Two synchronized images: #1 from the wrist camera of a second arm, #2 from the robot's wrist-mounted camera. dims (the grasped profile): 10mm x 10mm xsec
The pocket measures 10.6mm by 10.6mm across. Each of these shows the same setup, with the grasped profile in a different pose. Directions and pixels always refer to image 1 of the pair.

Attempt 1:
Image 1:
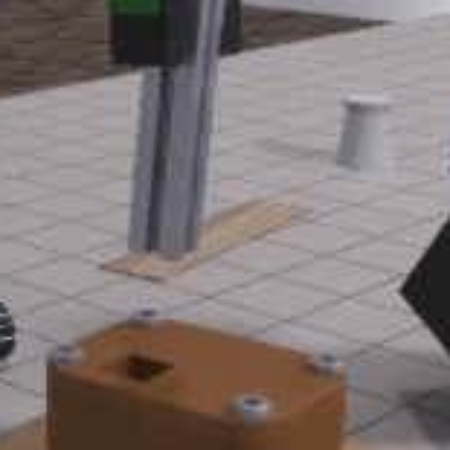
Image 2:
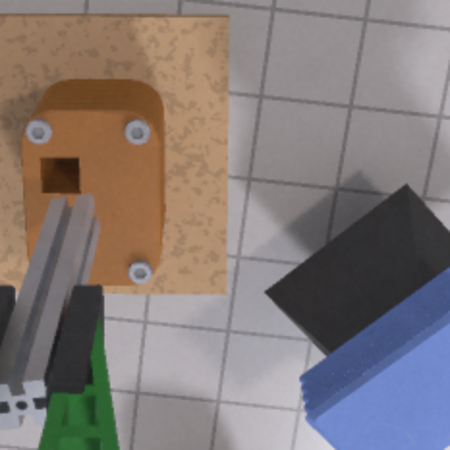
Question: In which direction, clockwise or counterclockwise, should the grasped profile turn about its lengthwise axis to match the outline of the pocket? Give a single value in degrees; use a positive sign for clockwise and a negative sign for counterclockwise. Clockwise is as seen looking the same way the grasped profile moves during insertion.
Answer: 9.2
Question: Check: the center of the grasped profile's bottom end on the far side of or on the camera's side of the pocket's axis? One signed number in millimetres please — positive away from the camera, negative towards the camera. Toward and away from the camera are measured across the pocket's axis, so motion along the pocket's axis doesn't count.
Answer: 6
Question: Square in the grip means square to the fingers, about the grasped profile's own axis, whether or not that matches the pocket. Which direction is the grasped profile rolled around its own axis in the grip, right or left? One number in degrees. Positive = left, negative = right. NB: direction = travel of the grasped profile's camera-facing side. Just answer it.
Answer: -9.5
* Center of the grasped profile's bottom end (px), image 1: (162, 249)

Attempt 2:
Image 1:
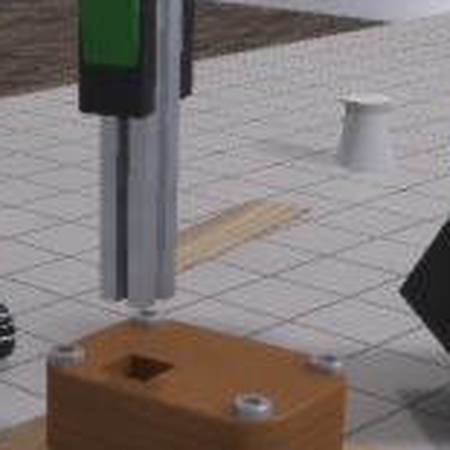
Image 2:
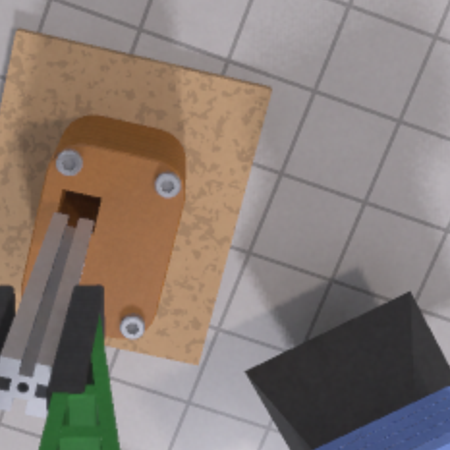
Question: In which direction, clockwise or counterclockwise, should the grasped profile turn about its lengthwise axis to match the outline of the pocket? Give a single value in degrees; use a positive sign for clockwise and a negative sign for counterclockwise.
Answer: 0.0
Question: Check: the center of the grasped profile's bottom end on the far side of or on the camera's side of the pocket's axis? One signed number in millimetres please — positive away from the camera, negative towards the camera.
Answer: 0
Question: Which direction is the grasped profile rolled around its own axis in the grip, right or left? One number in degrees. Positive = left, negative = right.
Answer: 13.7
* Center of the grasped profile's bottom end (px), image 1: (137, 297)
